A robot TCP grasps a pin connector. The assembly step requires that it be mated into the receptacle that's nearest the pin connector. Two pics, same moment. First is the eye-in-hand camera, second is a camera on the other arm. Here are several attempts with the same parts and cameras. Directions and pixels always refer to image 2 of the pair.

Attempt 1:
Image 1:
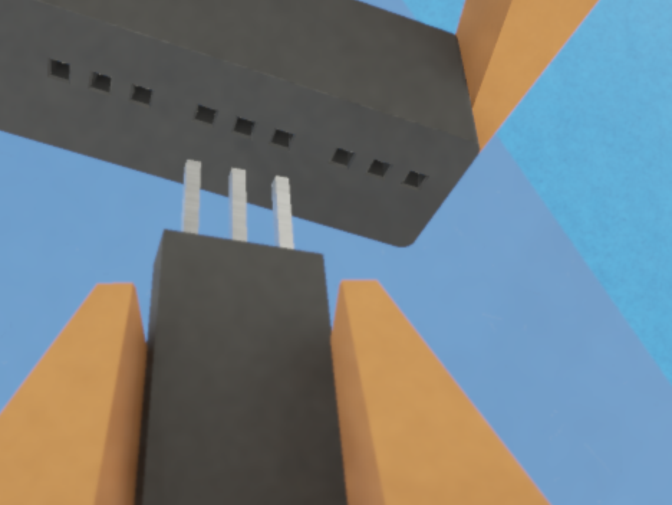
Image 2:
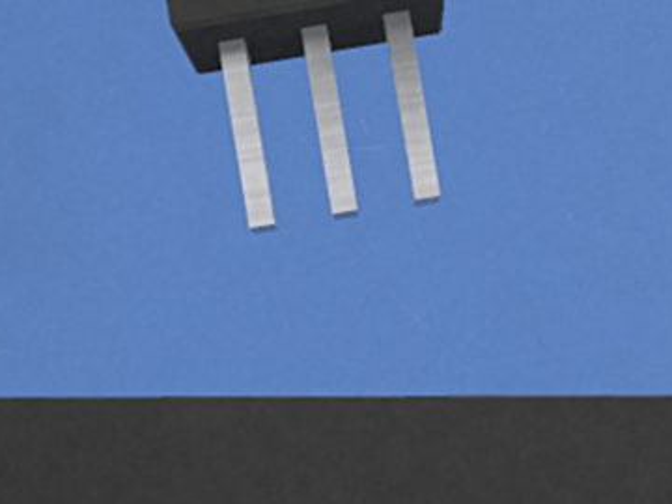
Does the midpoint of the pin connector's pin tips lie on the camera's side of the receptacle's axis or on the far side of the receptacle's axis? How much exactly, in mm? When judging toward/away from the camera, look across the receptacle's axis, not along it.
2.2 mm to the camera's side
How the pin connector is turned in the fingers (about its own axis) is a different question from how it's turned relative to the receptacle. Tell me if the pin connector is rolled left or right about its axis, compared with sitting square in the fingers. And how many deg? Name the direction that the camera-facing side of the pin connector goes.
16° left
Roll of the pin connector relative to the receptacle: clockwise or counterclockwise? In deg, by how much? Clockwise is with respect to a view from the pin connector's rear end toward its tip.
0°
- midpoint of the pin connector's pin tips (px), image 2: (345, 215)
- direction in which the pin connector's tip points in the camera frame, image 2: [0.17, 0.99, -0.01]
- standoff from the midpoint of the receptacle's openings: 11.1 mm

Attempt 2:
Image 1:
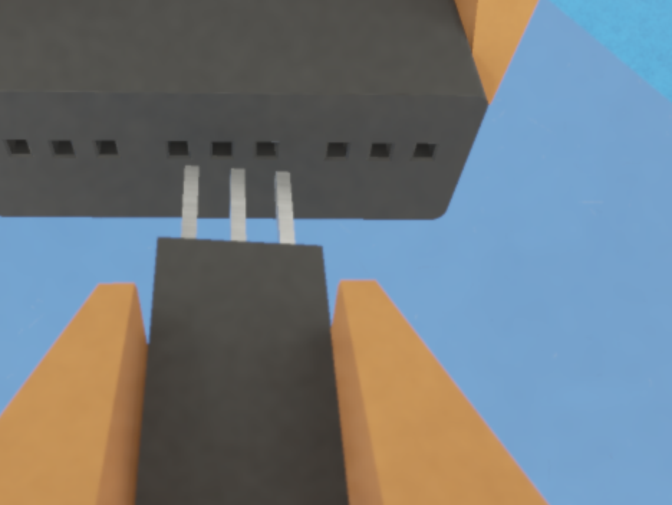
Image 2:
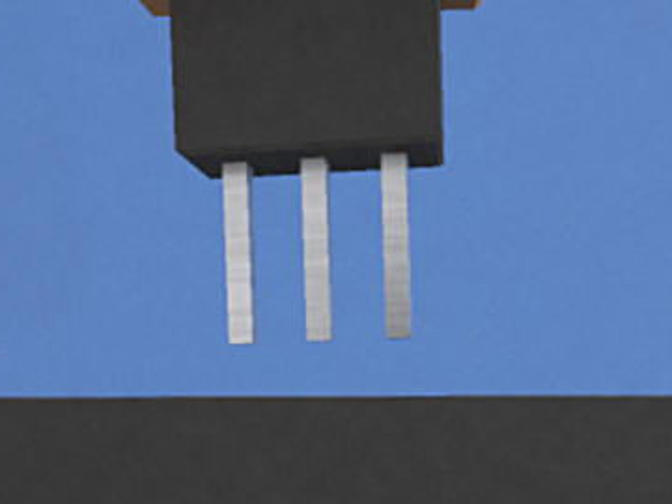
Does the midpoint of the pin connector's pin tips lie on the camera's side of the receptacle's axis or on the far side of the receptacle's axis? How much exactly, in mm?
0.1 mm to the far side
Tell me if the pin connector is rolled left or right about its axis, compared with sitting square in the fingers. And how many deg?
6° left
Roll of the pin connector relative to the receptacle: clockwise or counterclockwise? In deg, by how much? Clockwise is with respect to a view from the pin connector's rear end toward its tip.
6° clockwise
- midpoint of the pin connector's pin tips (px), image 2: (321, 341)
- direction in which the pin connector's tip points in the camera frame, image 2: [0.03, 1.00, 0.05]
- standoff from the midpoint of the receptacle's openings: 3.6 mm

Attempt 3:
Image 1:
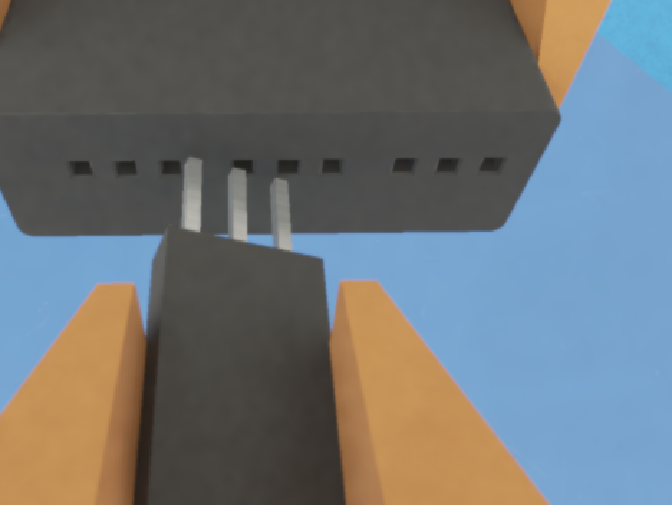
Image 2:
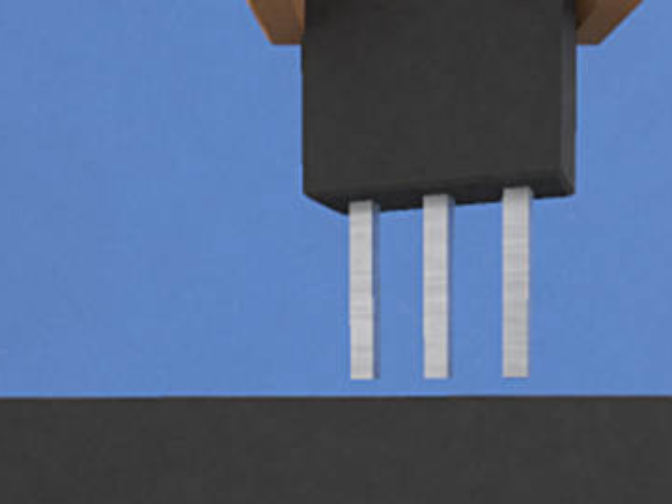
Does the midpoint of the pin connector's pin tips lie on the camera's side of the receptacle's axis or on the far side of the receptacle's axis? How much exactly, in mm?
0.4 mm to the camera's side
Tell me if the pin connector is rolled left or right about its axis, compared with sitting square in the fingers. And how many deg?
21° left
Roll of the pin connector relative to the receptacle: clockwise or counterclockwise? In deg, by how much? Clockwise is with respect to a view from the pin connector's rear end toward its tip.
21° clockwise
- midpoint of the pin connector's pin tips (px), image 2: (439, 378)
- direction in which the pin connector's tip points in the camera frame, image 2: [0.00, 1.00, 0.06]
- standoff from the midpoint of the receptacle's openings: 1.2 mm

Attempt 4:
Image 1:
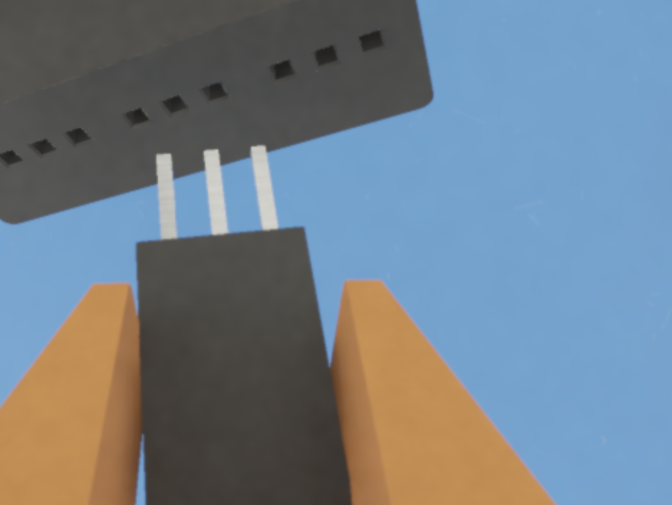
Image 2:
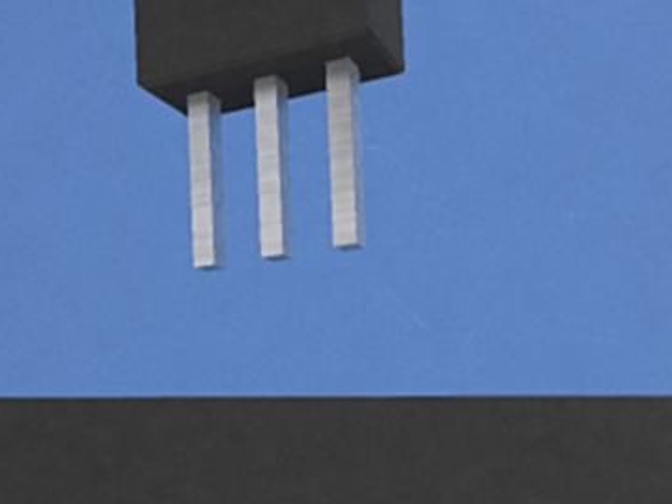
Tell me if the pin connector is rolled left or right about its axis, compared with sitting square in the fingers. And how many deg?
0°
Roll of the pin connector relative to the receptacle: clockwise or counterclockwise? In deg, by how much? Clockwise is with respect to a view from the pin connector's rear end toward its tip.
22° clockwise
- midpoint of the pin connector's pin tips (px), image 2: (277, 258)
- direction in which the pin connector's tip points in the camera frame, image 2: [0.04, 1.00, -0.02]
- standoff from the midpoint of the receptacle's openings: 8.9 mm

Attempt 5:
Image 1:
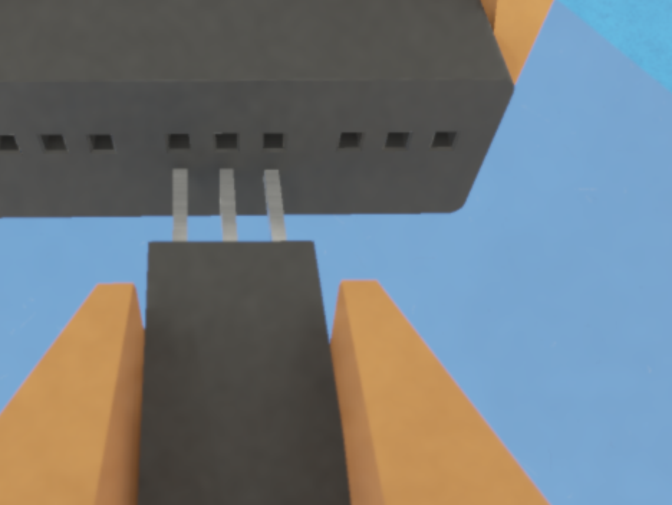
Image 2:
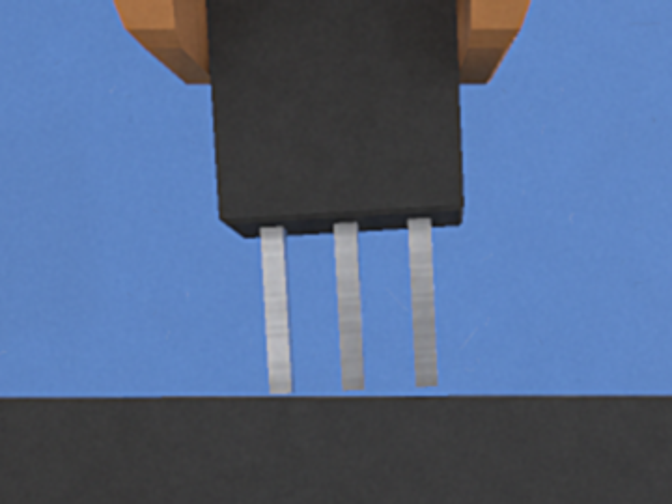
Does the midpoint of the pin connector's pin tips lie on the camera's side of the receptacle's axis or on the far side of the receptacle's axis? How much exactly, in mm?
4.4 mm to the far side
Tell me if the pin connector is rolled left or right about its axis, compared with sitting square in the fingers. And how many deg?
4° left
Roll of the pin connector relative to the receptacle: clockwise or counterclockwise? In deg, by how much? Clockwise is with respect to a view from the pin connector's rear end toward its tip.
4° clockwise
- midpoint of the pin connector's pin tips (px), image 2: (354, 390)
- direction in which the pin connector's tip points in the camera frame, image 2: [0.05, 1.00, 0.06]
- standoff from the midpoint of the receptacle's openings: 0.4 mm
